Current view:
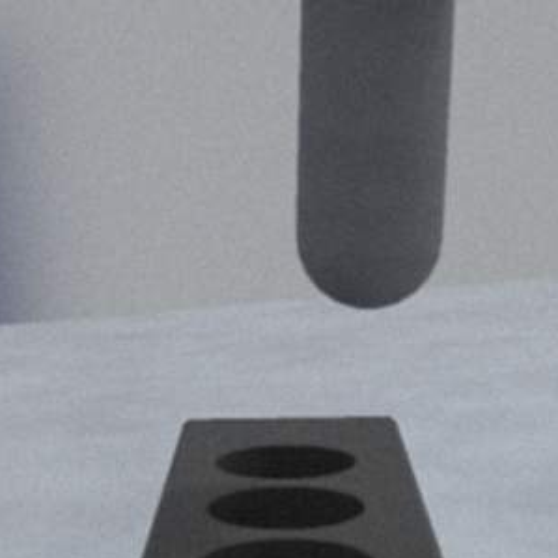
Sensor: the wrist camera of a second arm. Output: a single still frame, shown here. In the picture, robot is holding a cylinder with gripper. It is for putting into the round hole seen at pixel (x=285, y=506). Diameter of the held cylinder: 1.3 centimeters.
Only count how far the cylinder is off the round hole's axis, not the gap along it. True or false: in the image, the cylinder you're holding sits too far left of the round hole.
False
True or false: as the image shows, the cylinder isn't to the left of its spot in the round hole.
True
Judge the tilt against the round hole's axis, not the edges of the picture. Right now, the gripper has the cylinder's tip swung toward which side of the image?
Left
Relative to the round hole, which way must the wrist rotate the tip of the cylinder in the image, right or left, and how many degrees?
Right, 2 degrees
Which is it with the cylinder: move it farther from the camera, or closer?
Move it closer to the camera, 4.6 mm.
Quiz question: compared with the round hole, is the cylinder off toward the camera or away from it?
Away from it
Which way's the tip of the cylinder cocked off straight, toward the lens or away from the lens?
Away
